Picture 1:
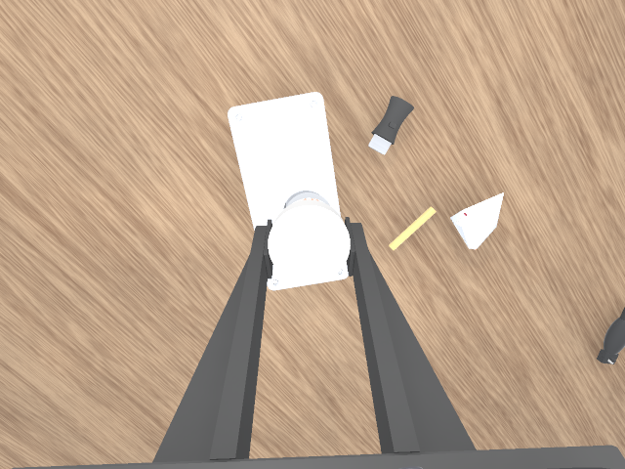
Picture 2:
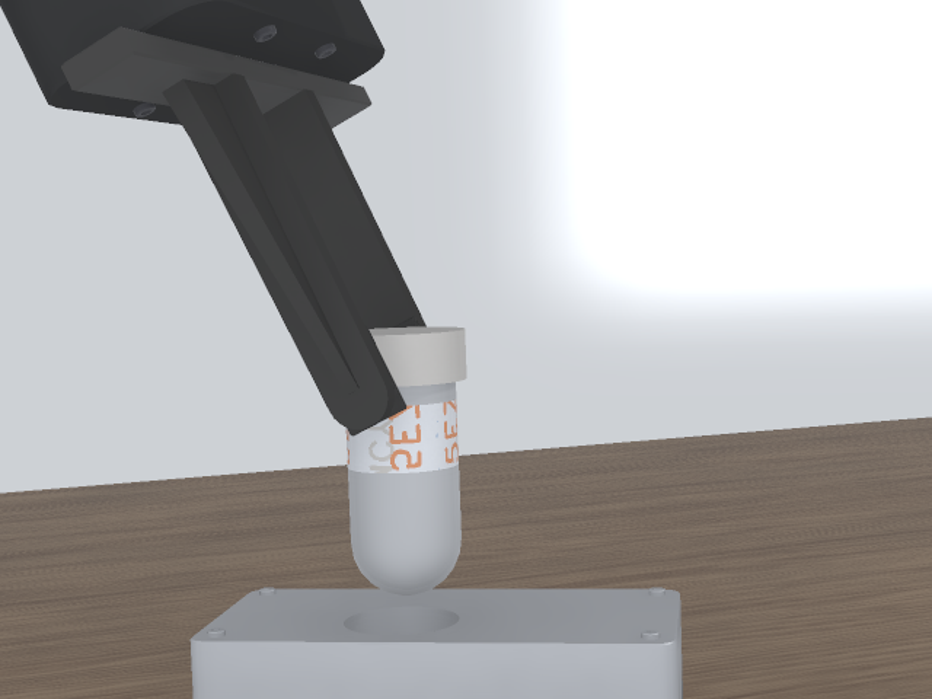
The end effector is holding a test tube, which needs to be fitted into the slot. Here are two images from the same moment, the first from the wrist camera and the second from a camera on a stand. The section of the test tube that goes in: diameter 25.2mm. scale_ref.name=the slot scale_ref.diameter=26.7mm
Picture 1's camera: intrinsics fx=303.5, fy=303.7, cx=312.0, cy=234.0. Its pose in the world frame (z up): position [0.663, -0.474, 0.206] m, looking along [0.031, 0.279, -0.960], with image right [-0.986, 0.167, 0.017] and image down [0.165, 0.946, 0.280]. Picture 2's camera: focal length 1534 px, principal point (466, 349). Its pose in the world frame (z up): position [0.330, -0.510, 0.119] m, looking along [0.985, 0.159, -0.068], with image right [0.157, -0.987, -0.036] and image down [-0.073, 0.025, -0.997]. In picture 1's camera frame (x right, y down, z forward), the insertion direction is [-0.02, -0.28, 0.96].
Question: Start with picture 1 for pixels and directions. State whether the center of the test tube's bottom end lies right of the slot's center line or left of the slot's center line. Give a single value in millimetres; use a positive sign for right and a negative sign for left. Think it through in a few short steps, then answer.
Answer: Tip at (308, 211), slot at (306, 213)
Gap along the axis ≈ 6.8 mm
Pushed straight in, it lands at (308, 209)
Its miss has a component of 2.2 px right
Scale that way ≈ 1.73 px/mm
Offset = 2.2 / 1.73 = 1.3 mm
So: +1.3
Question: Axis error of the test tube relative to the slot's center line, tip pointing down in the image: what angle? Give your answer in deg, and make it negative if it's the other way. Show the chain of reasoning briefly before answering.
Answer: Tip at (308, 211)
50 mm back along its center line: (309, 238)
If it were straight, that would be at (309, 238)
The difference has a component of 0.0 px down in the image
At about 2.41 px/mm, that's 0.0 / 2.41 = 0.0 mm
Its back end leans asin(0.0 / 50) = 0° that way
So: 0
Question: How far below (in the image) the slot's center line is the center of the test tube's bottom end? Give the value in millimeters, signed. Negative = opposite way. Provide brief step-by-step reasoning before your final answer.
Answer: Tip at (308, 211), slot at (306, 213)
Gap along the axis ≈ 6.8 mm
Pushed straight in, it lands at (308, 209)
Its miss has a component of 4.2 px up in the image
Scale that way ≈ 1.7 px/mm
Offset = 4.2 / 1.7 = 2.5 mm
So: -2.5
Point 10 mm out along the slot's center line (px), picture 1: (306, 217)
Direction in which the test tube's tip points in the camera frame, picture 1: [-0.02, -0.28, 0.96]
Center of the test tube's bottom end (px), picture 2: (408, 593)
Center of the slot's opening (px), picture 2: (401, 620)
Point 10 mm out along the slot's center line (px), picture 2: (399, 577)
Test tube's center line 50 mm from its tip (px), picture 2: (399, 374)
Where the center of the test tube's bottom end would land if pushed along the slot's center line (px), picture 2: (409, 622)
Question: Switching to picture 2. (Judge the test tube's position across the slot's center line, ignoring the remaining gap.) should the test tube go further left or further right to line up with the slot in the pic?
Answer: further left
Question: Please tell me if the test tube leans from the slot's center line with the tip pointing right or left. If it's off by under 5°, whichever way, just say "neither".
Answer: neither
